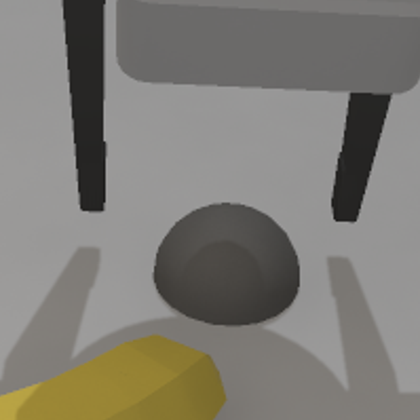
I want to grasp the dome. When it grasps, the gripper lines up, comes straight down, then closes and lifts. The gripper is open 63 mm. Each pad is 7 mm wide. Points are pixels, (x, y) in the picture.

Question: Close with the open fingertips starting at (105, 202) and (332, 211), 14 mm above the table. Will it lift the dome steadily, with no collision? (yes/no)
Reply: no
